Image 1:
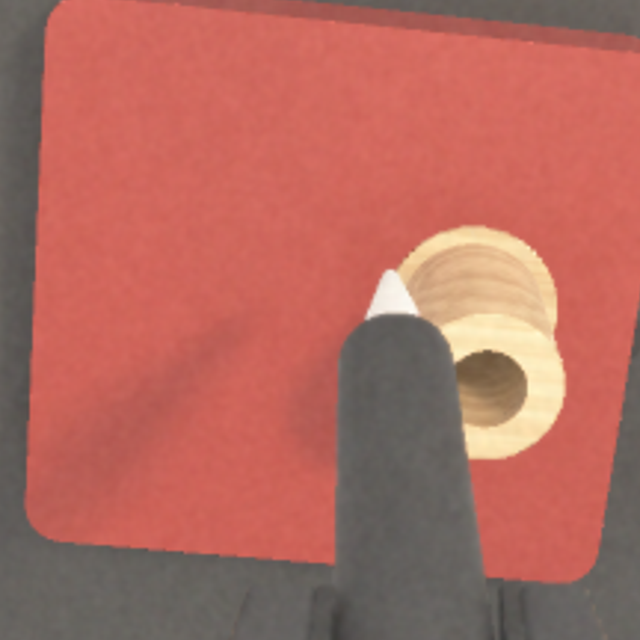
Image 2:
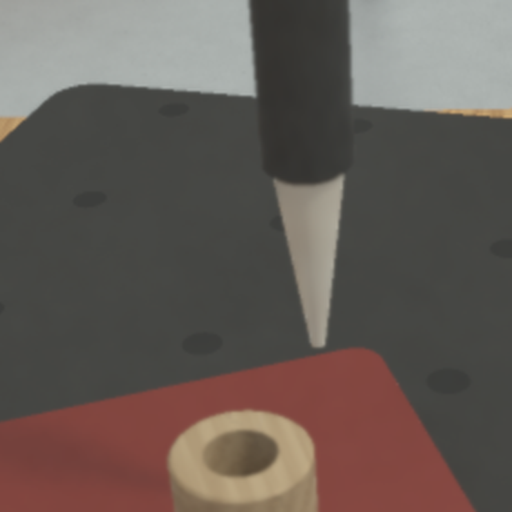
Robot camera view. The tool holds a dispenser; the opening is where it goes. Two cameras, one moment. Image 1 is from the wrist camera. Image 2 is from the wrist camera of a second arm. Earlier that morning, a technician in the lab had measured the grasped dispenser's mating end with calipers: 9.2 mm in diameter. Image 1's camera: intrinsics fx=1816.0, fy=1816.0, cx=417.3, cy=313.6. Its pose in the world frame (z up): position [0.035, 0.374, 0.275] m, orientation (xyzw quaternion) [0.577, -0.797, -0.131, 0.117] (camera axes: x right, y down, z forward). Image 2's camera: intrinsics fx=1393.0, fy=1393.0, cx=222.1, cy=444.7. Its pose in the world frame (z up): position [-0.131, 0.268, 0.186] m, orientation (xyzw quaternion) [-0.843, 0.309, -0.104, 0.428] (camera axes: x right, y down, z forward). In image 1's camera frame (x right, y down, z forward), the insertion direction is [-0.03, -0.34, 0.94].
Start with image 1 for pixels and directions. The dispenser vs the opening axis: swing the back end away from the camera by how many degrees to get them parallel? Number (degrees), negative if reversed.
0
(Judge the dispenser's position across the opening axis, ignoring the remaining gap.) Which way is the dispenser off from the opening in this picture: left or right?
left
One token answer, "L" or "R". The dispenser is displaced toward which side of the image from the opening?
L
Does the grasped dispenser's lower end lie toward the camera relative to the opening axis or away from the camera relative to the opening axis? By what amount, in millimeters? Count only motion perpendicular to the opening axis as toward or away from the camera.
17 mm toward
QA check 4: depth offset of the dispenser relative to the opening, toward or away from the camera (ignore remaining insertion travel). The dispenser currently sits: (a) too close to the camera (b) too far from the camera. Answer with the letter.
a
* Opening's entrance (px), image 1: (486, 389)
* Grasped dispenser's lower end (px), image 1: (390, 277)
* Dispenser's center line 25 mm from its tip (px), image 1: (395, 357)
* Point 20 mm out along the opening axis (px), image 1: (498, 458)
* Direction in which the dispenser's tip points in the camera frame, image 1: [-0.03, -0.34, 0.94]
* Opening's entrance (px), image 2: (240, 453)
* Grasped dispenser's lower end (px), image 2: (318, 343)
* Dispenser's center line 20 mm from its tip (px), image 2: (310, 214)
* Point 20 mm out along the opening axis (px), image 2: (227, 324)
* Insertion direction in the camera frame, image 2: [0.09, 0.79, 0.61]
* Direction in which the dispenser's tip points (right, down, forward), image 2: [0.09, 0.79, 0.61]
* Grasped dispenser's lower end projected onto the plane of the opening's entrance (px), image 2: (319, 374)
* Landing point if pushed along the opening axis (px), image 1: (389, 262)
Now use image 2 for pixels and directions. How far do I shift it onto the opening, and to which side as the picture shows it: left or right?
11 mm to the left
